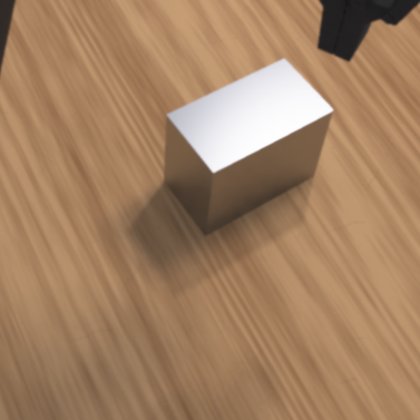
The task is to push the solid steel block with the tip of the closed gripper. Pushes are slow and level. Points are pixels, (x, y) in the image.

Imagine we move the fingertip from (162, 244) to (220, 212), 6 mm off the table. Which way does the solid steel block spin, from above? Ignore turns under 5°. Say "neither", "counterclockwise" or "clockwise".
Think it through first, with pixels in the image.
In the image, it goes mostly right.
The center of mass is at (244, 147). Projected to the push's height, it's at (240, 174).
The push's line passes below the center of mass.
Pushing right, below the center of mass, turns it counterclockwise.
Answer: counterclockwise
